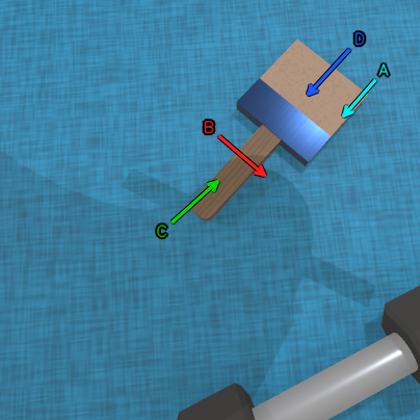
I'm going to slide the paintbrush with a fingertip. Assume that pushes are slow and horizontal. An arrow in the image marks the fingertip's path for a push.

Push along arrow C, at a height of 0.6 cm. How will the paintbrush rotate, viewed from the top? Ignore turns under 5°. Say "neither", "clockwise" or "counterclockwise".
neither
